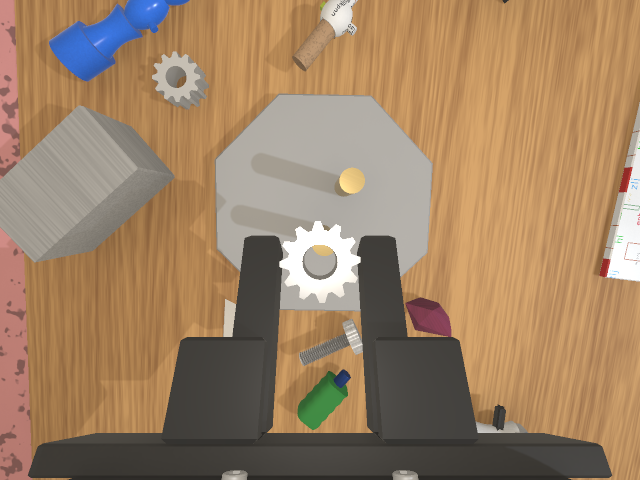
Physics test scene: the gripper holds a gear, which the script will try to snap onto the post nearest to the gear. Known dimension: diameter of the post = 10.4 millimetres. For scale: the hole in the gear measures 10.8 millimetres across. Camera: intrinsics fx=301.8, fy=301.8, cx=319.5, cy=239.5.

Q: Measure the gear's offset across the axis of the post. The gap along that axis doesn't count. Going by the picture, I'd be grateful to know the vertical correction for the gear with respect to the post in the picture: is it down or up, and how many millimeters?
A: Up, 3 mm

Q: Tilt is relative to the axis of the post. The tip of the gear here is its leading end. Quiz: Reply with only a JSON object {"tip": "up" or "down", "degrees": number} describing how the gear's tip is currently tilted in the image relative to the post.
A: {"tip": "down", "degrees": 7}

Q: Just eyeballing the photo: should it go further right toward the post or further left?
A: It should go further right.

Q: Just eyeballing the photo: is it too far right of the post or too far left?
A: It's too far left.
